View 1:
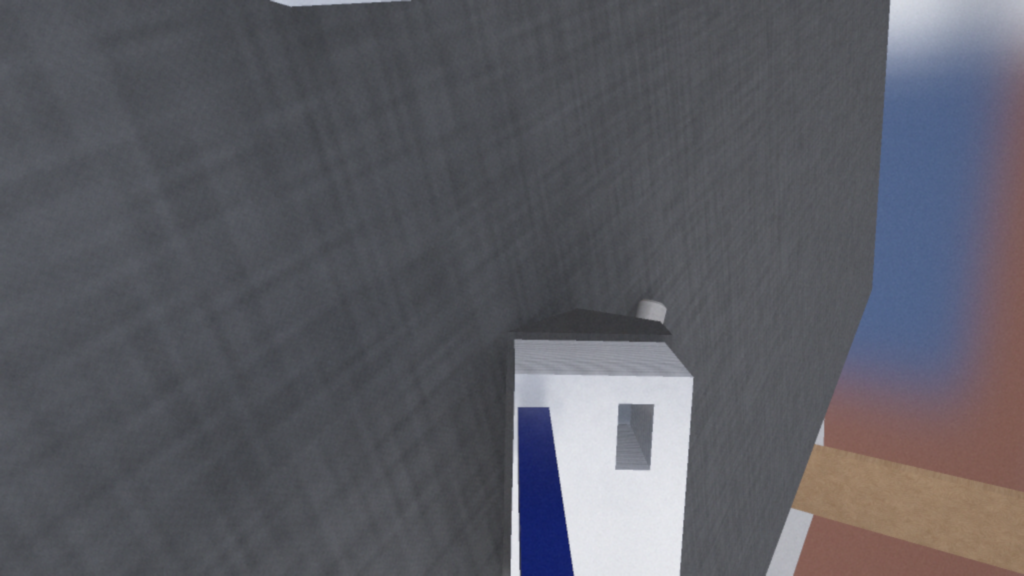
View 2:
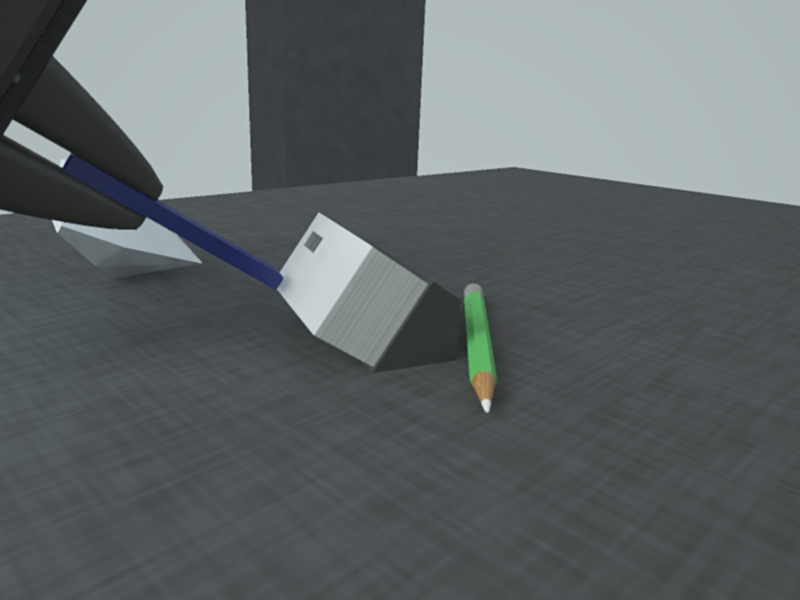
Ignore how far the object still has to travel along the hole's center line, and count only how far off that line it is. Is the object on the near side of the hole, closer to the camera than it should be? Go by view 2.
No
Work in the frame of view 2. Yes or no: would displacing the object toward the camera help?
Yes
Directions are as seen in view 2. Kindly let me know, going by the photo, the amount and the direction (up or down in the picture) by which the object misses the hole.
Down, 23.8 mm
